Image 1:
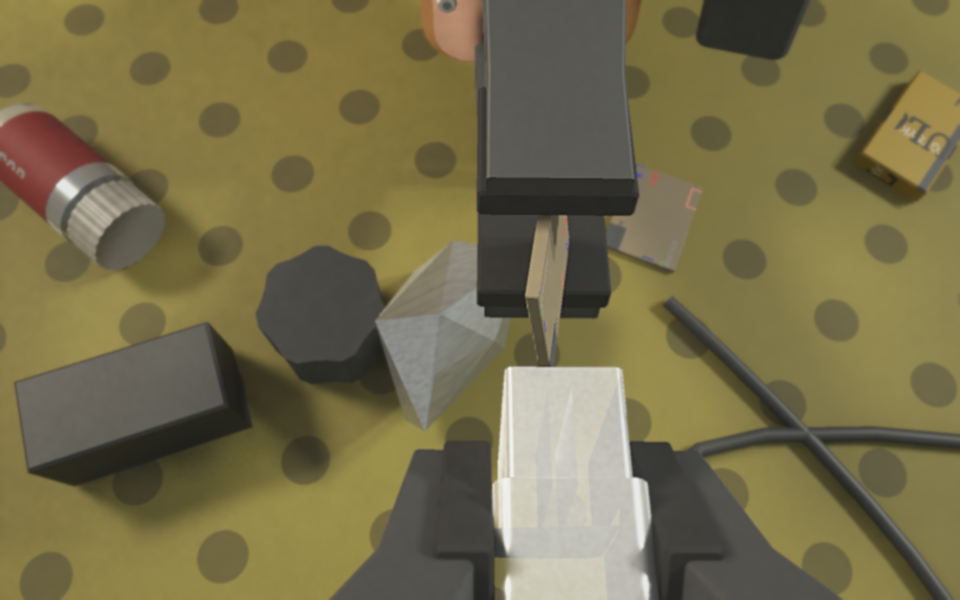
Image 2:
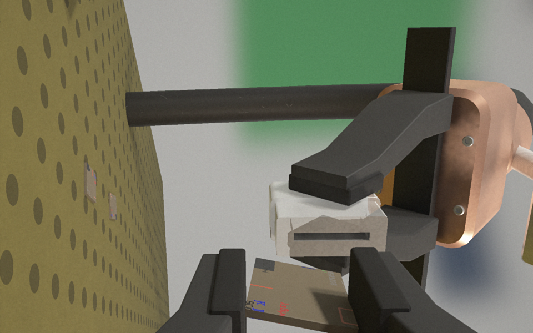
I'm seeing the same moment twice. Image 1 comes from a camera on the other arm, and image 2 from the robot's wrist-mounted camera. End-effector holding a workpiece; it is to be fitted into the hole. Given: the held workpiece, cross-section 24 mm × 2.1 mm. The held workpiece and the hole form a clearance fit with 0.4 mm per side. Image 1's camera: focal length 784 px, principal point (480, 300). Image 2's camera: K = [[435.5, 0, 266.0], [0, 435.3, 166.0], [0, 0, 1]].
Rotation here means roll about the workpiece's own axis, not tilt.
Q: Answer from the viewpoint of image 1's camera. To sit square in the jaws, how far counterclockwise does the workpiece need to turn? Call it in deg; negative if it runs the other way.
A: -10

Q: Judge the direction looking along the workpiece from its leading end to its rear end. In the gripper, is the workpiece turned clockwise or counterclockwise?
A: counterclockwise

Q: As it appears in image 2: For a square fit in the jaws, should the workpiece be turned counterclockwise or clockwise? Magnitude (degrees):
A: counterclockwise, 10 deg
